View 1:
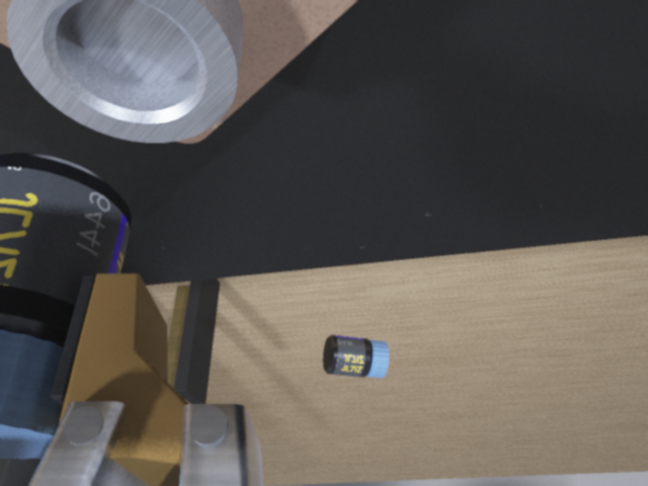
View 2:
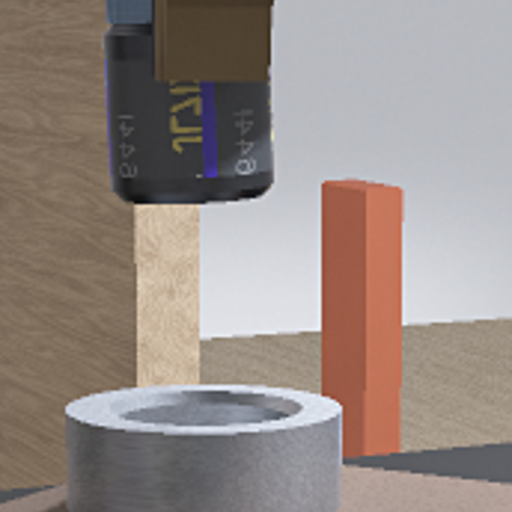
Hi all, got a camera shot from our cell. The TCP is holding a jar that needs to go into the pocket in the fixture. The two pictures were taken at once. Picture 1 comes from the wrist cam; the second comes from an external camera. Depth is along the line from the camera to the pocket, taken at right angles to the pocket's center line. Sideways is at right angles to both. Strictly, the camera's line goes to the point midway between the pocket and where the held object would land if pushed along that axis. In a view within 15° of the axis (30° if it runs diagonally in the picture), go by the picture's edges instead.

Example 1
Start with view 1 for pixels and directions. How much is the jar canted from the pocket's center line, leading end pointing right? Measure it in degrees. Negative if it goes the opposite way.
-1
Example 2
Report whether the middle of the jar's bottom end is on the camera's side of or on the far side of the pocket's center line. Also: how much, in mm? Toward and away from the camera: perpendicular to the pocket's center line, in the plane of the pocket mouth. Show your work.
View 1: leading end at (52, 197), pocket at (127, 65)
View 2: leading end at (192, 197), pocket at (204, 407)
Let g be the gap along the axis, d the offset away from view 1's camera, and s the offset to the right in view 1
s ≈ -5.5 mm
In view 1 it looks 26.9 mm out along the axis: 0.67 g + 0.74 d + 0.02 s = 26.9
In view 2 it looks 36.8 mm out along the axis: 0.98 g + 0.06 d - 0.17 s = 36.8
Solving: g = 36.4 mm, d = 3.6 mm
=> far side, 3.6 mm
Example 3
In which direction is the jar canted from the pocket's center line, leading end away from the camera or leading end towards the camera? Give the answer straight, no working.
towards
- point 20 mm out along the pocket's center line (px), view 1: (107, 131)
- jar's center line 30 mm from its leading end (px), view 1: (1, 354)
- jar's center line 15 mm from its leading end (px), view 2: (189, 111)
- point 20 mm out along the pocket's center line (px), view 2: (203, 294)
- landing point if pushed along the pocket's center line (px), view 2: (193, 401)
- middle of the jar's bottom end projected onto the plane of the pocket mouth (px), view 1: (98, 67)
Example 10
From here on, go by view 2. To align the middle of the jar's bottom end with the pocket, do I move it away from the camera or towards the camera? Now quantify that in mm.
towards, 6.4 mm
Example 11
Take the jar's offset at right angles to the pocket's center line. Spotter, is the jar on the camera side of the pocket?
No
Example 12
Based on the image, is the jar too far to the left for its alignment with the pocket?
Yes
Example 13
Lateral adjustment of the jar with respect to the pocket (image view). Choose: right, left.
Right
